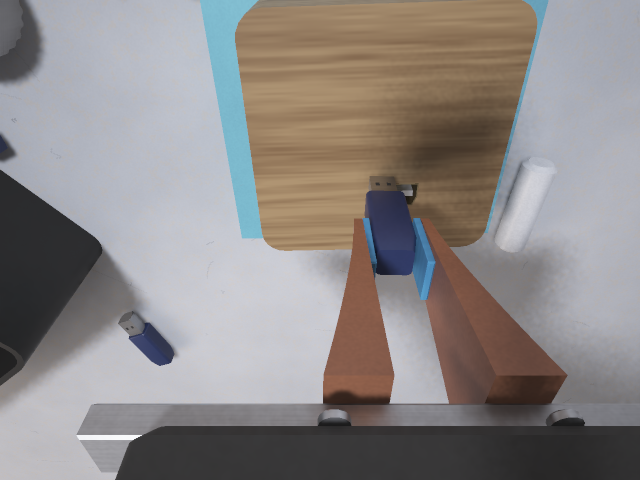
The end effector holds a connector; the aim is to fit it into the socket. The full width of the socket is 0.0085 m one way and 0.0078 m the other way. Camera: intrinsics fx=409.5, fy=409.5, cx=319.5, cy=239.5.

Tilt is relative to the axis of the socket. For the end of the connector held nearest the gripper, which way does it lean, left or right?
left
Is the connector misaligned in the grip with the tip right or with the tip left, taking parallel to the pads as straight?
right
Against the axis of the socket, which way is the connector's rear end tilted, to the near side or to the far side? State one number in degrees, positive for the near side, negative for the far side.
+1.5
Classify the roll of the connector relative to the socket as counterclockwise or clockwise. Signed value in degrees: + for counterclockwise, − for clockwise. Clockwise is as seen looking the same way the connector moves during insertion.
-1.7
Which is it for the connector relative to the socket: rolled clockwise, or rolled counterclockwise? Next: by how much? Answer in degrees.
clockwise, 1.7 deg
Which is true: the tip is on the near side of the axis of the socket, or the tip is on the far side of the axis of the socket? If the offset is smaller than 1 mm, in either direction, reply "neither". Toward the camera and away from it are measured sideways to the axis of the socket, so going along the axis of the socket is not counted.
near side
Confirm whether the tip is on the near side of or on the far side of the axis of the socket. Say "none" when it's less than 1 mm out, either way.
near side
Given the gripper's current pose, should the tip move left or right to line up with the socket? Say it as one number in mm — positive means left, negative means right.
-6.5
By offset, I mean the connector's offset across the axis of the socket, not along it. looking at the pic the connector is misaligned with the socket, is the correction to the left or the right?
to the right
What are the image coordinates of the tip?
(380, 185)
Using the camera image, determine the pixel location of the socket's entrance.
(403, 194)
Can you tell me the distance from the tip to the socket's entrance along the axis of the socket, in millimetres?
1.8 mm
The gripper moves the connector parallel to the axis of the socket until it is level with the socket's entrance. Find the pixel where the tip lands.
(380, 183)
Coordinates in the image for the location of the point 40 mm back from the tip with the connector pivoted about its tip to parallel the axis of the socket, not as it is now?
(399, 262)
